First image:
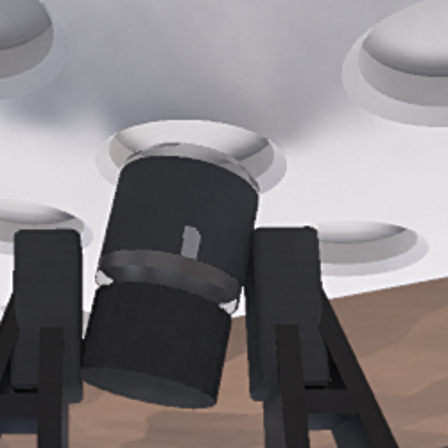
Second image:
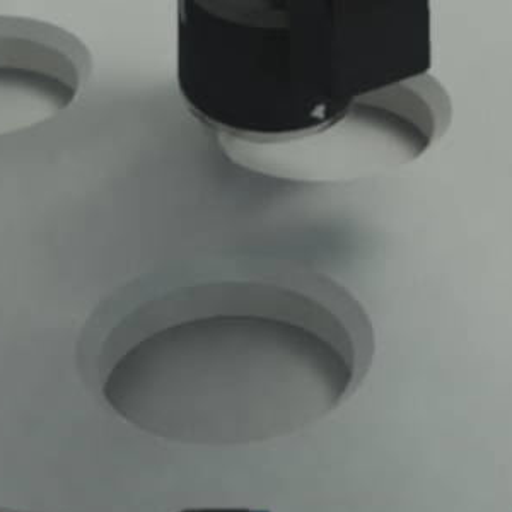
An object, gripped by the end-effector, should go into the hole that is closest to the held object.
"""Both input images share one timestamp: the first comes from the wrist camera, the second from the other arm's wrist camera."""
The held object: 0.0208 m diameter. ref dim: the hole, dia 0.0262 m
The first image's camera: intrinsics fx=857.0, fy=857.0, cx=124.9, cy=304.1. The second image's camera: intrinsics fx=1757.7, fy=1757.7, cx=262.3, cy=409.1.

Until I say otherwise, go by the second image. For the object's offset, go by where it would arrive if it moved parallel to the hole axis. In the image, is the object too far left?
Yes

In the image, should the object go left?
No

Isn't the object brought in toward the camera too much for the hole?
Yes

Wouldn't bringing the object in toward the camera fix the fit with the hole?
No

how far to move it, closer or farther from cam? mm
farther, 3.8 mm

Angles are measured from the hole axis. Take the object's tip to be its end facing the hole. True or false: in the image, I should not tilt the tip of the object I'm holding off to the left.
True

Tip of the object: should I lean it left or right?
Right.

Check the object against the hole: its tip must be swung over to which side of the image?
Right

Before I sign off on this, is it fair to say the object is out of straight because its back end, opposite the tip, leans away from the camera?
No
